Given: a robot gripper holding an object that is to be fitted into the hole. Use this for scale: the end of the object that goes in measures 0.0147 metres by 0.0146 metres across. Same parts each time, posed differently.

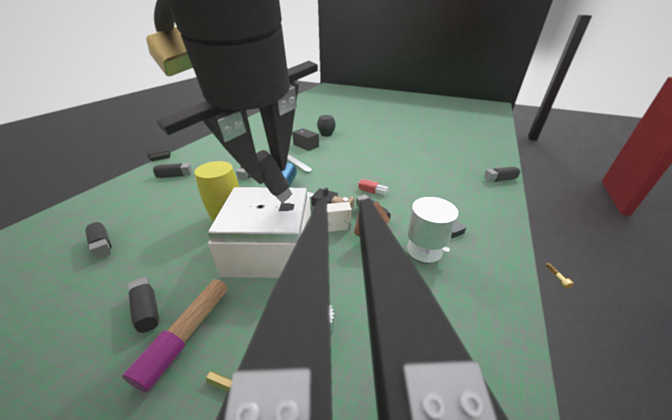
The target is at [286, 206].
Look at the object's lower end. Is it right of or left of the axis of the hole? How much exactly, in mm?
0.7 mm left

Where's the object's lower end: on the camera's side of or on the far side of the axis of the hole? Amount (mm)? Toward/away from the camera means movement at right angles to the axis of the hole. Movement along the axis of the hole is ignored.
3.9 mm to the far side

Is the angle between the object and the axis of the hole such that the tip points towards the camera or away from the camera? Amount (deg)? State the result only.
8° away

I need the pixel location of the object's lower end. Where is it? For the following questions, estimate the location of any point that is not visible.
[284, 196]

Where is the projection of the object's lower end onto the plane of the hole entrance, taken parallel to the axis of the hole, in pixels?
[285, 204]

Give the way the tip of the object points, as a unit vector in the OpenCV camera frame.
[0.30, 0.62, 0.72]

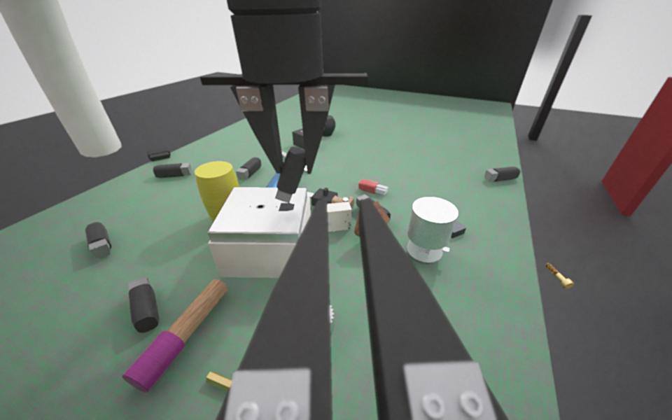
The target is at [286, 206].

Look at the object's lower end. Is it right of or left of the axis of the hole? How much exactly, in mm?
2.1 mm left

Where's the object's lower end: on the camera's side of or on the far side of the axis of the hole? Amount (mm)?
2.1 mm to the camera's side

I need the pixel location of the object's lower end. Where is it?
[283, 197]

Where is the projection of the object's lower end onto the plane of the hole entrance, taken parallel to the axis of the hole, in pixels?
[284, 208]

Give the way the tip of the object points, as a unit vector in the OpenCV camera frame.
[-0.38, 0.74, 0.55]

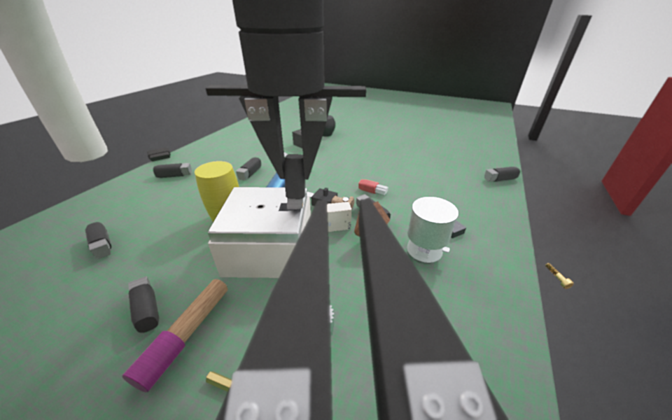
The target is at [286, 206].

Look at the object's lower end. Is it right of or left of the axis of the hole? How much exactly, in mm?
8.8 mm right

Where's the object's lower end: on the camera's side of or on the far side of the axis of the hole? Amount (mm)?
2.2 mm to the camera's side

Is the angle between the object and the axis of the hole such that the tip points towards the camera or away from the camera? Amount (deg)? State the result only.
9° towards

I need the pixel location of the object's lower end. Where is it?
[295, 206]

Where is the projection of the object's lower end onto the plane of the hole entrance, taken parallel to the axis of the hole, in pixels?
[295, 207]

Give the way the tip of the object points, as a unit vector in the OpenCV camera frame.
[-0.05, 0.88, 0.46]

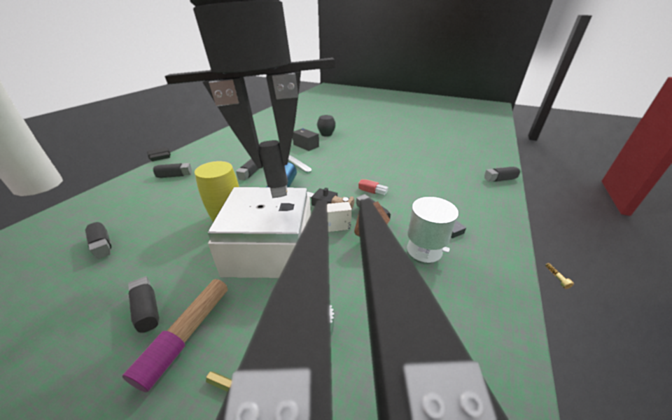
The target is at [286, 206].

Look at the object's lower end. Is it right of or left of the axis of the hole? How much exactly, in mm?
4.9 mm left

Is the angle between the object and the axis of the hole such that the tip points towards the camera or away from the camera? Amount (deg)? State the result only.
3° towards

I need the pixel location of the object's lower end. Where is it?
[280, 194]

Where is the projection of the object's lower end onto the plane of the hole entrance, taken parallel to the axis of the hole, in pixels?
[281, 207]

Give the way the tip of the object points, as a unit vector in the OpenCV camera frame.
[0.07, 0.82, 0.57]

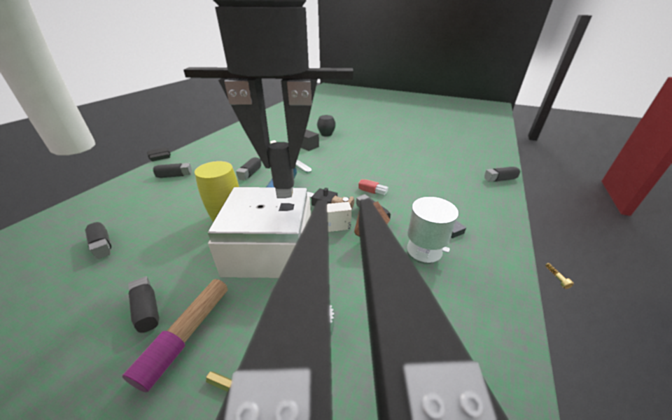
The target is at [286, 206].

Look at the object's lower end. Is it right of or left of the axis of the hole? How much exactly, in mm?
0.0 mm

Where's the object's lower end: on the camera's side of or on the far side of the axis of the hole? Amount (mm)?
0.0 mm

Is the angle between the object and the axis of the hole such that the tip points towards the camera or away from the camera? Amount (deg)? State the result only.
0°

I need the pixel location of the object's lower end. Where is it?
[285, 194]

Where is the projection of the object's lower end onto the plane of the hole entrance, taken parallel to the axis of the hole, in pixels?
[286, 206]

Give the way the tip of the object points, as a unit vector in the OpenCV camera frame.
[-0.01, 0.80, 0.60]

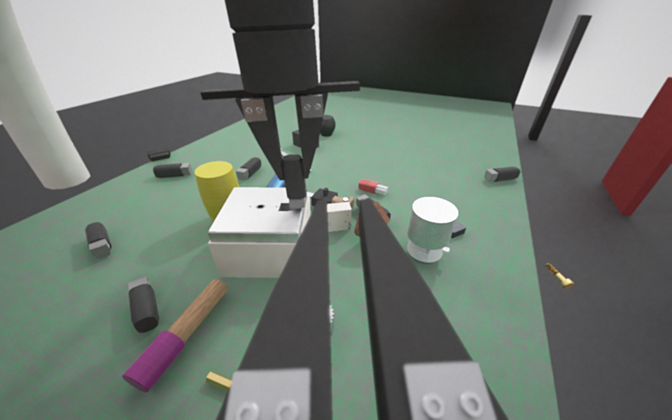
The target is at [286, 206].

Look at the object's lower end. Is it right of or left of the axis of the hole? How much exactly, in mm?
11.6 mm right

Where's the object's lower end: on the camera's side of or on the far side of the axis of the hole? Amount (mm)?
0.1 mm to the far side

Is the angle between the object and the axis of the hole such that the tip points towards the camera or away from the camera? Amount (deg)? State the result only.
4° towards

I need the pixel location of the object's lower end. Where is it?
[298, 205]

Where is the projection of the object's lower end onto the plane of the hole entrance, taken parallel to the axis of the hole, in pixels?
[298, 205]

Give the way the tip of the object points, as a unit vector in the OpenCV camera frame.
[0.04, 0.83, 0.56]
